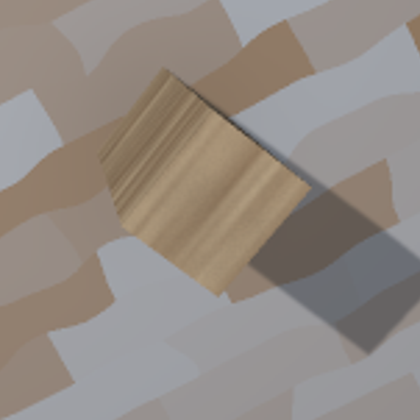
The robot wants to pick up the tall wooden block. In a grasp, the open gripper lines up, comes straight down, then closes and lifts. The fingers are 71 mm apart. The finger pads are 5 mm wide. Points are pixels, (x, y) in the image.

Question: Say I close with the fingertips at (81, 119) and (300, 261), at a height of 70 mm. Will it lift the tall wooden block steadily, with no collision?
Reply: Yes
